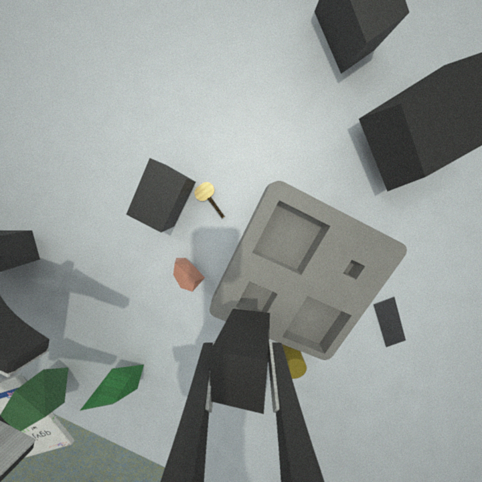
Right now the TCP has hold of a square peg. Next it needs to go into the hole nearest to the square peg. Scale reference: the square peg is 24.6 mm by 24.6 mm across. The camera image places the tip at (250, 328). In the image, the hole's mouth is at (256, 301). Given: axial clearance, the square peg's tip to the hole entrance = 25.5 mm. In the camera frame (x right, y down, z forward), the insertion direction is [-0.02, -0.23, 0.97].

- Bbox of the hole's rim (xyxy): [235, 281, 277, 319]
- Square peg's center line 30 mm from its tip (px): (241, 364)
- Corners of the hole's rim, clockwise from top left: (249, 281), (277, 294), (263, 319), (235, 307)
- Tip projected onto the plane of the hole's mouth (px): (248, 305)

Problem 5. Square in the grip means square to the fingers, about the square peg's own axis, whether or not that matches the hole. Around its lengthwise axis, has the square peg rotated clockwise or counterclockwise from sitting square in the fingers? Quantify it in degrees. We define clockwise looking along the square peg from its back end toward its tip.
Clockwise, 1.0°

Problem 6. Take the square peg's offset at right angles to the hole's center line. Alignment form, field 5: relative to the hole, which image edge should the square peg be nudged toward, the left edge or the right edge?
Right edge

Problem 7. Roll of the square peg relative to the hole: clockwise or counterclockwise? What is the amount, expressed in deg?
Counterclockwise, 25.4°

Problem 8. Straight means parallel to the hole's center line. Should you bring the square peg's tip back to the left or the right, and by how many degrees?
The left, 11.5°

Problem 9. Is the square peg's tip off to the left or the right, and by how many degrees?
The right, 11.5°

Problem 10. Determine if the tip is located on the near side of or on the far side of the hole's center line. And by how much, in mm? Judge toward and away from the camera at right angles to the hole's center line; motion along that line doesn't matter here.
Far side, 2.8 mm

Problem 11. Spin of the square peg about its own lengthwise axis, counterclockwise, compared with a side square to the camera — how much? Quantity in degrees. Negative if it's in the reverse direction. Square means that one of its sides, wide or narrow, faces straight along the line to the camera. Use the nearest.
12.9

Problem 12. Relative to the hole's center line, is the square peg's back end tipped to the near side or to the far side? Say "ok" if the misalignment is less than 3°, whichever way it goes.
Near side

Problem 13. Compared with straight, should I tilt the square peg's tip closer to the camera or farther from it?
Closer to the camera.
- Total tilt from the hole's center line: 15.4°
